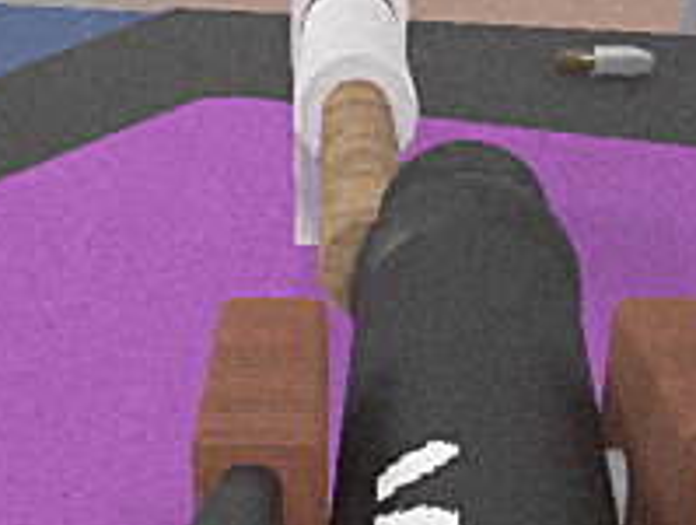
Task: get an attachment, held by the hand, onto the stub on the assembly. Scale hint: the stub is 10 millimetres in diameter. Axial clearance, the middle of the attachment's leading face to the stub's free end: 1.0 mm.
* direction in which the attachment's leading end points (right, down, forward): [0.09, -0.52, 0.85]

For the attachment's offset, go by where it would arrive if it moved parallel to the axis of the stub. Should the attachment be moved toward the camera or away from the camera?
away from the camera

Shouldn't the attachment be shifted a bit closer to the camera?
No
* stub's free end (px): [369, 271]
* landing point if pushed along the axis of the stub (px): [461, 222]
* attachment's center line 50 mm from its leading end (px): [471, 505]
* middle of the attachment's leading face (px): [462, 226]
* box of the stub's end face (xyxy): [318, 221, 421, 319]
